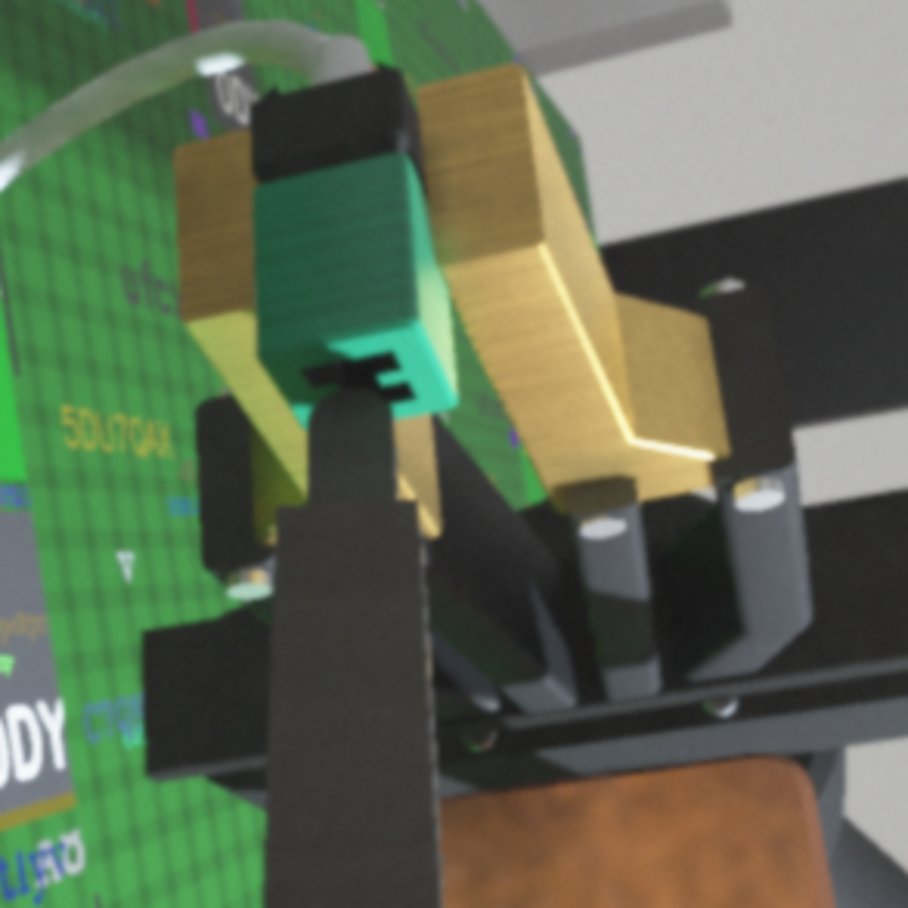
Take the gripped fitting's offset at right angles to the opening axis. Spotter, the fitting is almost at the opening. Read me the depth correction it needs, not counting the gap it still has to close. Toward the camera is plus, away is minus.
+1.6 mm
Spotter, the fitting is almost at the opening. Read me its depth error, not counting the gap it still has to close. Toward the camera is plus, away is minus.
-1.6 mm
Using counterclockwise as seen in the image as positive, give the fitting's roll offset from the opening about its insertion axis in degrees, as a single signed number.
-13
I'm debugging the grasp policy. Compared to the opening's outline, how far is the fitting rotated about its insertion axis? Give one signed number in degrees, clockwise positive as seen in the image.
13°
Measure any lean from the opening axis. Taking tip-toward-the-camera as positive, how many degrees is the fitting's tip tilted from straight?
-7 degrees
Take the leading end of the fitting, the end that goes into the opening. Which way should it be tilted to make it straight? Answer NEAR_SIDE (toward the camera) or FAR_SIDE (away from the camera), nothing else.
NEAR_SIDE
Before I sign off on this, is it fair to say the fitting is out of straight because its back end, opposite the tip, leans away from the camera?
No
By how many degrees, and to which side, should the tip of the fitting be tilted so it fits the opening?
2° to the left
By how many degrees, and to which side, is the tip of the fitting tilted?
2° to the right
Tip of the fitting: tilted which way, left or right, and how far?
2° to the right
